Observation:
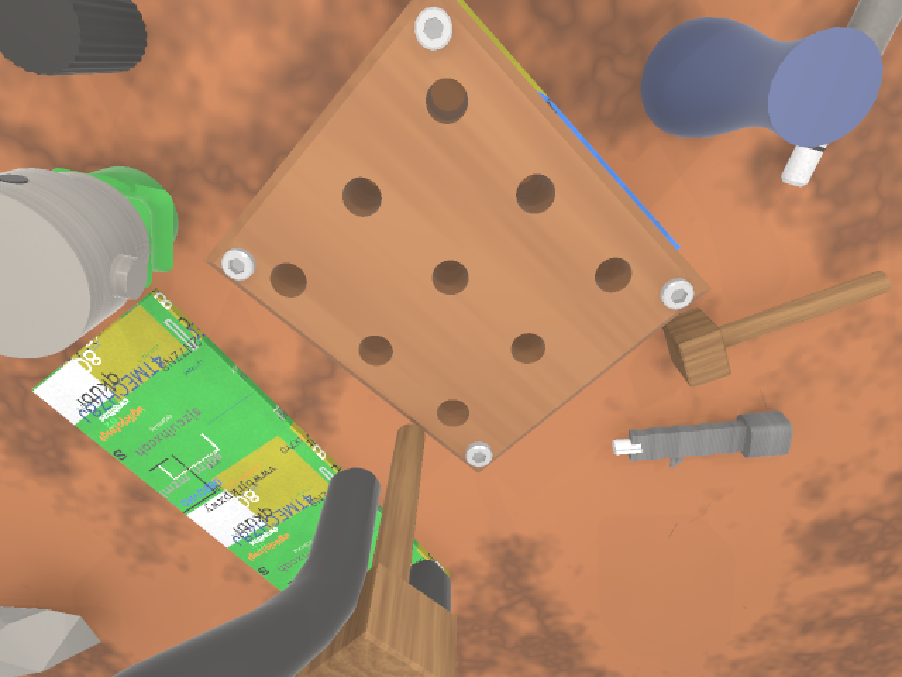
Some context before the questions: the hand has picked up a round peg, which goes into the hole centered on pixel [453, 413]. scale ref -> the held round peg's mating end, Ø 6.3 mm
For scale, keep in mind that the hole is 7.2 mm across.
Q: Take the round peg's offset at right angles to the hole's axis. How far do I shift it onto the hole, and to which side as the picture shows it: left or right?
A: 9.1 mm to the right
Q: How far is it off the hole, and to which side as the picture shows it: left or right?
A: 9.1 mm to the left
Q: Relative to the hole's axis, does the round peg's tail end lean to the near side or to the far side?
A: near side
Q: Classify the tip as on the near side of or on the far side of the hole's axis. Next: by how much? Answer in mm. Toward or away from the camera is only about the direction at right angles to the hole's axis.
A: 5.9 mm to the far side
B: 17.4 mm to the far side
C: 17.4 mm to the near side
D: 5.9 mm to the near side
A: A
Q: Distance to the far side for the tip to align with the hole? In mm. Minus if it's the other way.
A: -5.9
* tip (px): [411, 435]
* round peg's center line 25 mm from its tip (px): [399, 514]
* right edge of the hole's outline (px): [469, 414]
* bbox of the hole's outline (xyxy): [436, 399, 469, 426]
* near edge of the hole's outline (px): [454, 399]
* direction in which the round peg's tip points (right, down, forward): [0.02, -0.42, 0.91]
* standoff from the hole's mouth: 1.1 mm
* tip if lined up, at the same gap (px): [453, 416]
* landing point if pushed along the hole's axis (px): [411, 432]
